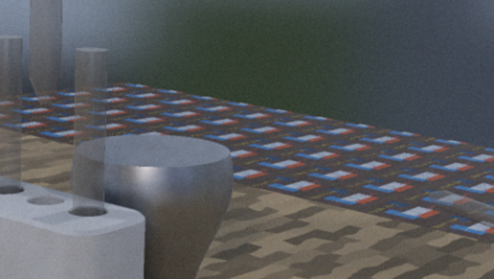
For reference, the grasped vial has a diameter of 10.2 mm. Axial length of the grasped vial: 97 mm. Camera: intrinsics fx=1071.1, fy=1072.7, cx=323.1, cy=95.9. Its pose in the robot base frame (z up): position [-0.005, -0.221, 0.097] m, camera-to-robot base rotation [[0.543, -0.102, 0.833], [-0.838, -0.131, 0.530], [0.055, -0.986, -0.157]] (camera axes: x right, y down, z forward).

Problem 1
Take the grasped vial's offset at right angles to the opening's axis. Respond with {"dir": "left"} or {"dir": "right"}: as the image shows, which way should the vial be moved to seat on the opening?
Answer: {"dir": "right"}
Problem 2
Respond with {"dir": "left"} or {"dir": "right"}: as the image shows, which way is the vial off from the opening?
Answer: {"dir": "left"}
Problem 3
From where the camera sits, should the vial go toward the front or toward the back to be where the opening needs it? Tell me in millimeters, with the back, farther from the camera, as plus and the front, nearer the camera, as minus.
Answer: +3.7 mm
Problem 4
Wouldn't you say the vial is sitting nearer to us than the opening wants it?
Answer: Yes
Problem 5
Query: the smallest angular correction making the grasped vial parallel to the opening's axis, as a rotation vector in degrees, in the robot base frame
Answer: [0, 0, 0]
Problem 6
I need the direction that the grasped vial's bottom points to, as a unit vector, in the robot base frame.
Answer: [0.00, 0.00, -1.00]
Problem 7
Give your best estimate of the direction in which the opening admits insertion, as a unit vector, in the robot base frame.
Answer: [0.00, 0.00, -1.00]
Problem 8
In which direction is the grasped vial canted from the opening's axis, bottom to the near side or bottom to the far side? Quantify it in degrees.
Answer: 0°
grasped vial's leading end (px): (44, 104)
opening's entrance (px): (45, 200)
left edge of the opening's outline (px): (27, 200)
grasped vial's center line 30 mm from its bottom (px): (46, 14)
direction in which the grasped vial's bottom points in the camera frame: [-0.06, 0.99, 0.16]
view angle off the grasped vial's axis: 80°
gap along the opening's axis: 33.4 mm
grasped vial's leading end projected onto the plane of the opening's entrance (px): (43, 202)
